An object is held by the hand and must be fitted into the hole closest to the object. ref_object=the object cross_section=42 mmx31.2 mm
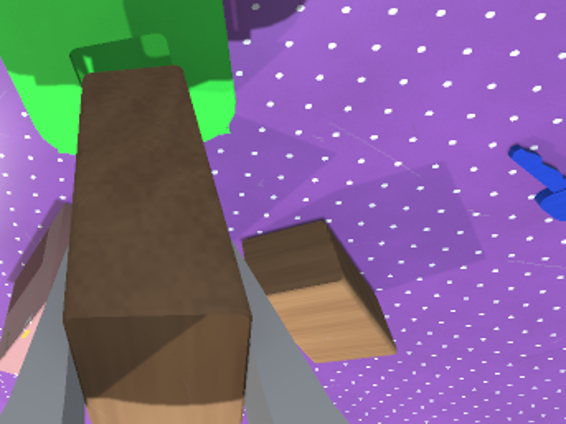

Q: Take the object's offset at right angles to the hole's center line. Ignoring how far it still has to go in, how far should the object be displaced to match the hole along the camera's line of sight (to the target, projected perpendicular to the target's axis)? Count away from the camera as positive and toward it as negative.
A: -2.6 mm
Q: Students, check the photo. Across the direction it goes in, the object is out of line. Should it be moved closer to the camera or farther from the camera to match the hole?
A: Closer
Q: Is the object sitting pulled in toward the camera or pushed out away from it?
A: Pushed out away from the camera, 2.6 mm.
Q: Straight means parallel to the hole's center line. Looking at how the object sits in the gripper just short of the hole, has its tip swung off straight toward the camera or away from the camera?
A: Its tip has swung 7° away from the camera.
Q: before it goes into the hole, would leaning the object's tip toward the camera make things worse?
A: no
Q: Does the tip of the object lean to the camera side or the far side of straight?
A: It leans to the far side, by 7°.
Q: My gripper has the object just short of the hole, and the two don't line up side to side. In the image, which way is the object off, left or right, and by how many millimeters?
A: Right, 2.7 mm
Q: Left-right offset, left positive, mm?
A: -2.7 mm
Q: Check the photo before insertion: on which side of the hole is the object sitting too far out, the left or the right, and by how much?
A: The right, 2.7 mm
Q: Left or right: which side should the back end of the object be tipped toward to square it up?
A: Left
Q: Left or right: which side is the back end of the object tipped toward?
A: Right
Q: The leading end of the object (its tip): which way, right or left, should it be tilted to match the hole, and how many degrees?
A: Right, 4°
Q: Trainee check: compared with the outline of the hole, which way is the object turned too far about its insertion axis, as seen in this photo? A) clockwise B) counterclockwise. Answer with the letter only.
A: A
